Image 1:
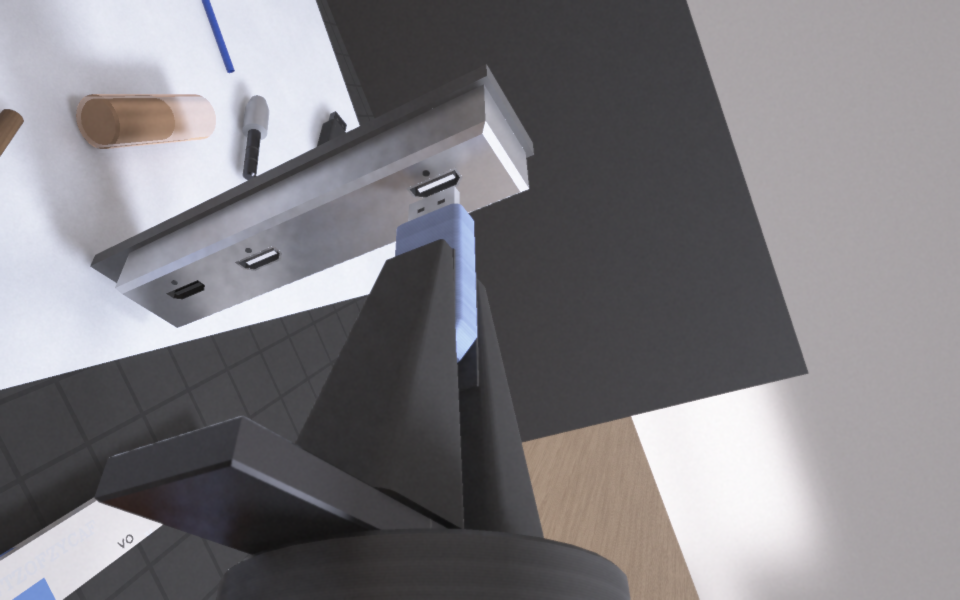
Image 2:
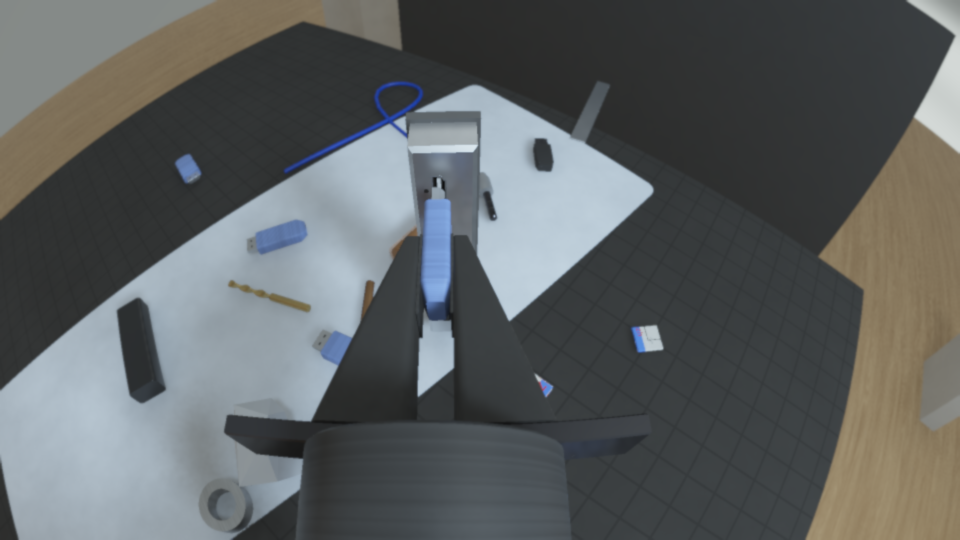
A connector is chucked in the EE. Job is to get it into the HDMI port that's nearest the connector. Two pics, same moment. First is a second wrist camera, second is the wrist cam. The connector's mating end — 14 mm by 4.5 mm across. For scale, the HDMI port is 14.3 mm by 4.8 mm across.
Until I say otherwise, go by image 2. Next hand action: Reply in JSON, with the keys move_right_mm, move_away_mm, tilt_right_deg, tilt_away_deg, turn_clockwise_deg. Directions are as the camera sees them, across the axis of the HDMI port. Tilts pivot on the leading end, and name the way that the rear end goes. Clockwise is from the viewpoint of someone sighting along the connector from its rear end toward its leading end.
{"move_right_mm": 0.0, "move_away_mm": 0.0, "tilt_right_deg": 0, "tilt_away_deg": 0, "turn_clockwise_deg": 0}
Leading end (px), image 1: [435, 200]
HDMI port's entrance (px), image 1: [436, 185]
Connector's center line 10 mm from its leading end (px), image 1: [435, 227]
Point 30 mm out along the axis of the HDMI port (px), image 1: [433, 269]
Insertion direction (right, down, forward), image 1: [-0.02, -0.80, 0.60]
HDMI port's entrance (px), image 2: [439, 190]
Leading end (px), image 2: [438, 200]
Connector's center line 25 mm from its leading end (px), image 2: [437, 249]
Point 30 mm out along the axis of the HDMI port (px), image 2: [437, 247]
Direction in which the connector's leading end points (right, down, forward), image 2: [-0.03, -0.79, 0.61]
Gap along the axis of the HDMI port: 6 mm
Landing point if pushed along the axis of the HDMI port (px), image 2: [439, 190]
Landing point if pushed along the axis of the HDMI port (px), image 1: [436, 185]
